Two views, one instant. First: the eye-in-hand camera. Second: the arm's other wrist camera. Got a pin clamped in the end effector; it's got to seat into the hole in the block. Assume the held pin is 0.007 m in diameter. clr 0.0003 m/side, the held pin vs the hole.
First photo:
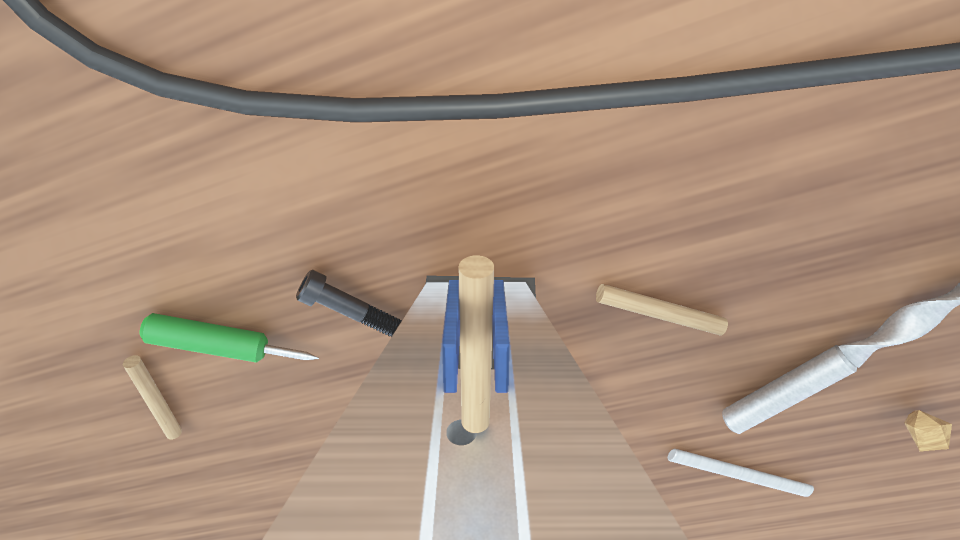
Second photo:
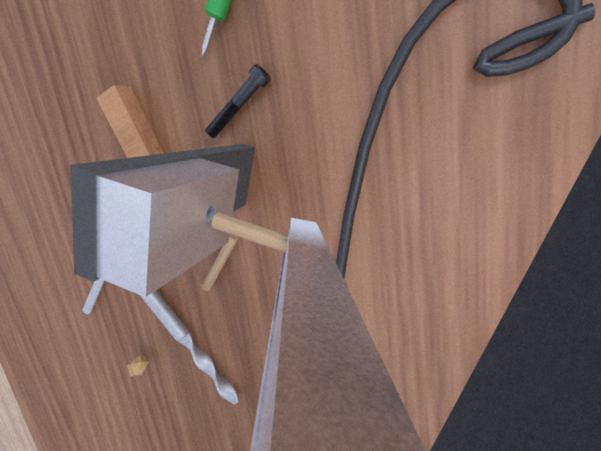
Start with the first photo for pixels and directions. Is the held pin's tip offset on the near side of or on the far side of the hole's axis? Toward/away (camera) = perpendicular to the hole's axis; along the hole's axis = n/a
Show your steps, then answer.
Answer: The first photo: tip at [475, 421], hole at [461, 432]
The second photo: tip at [216, 220], hole at [211, 213]
Let g be the gap along the axis, d the offset away from the first photo's camera, and s the offset to the right in the first photo
s ≈ 3.5 mm
In the first photo it looks 2.6 mm out along the axis: 0.57 g + 0.82 d - 0.02 s = 2.6
In the second photo it looks 2.9 mm out along the axis: 0.89 g + 0.41 d + 0.21 s = 2.9
Solving: g = 1.4 mm, d = 2.3 mm
So: Far side
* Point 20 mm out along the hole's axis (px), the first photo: [459, 380]
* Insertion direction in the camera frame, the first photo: [0.00, 0.75, 0.66]
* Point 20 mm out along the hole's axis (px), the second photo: [254, 227]
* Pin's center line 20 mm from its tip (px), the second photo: [258, 234]
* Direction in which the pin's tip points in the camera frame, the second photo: [-0.93, -0.30, 0.21]
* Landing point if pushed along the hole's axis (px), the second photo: [213, 219]
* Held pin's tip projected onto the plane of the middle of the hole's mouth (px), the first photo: [475, 424]
